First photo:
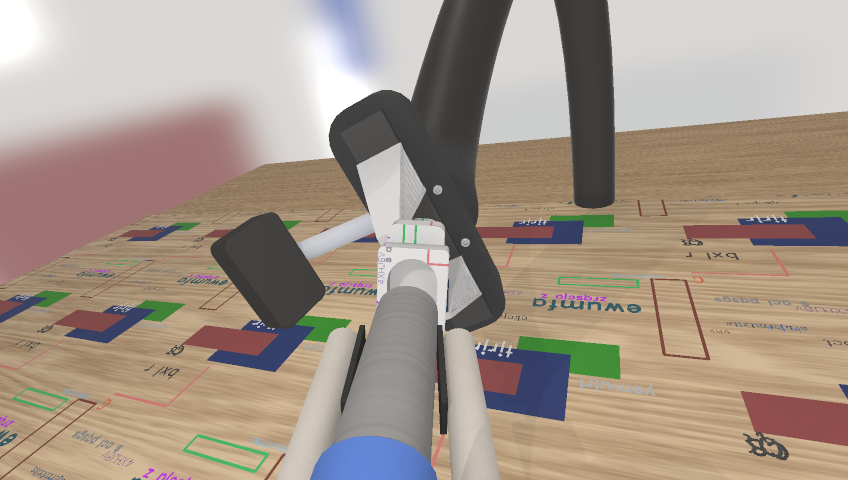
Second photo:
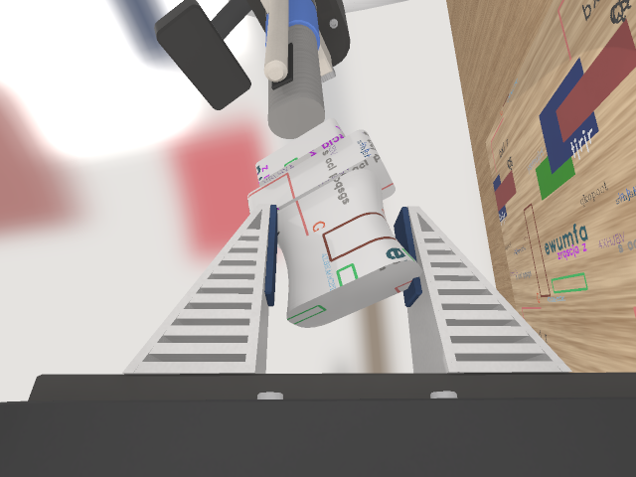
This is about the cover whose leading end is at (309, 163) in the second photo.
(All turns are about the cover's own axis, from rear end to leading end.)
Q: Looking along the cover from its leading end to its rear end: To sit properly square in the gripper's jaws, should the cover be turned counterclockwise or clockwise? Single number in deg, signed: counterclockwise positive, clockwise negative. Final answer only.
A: 30
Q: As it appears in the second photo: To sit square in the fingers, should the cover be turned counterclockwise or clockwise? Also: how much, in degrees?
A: clockwise, 30 degrees
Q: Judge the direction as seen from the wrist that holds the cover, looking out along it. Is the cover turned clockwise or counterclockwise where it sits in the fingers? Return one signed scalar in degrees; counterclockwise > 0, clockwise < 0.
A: 30
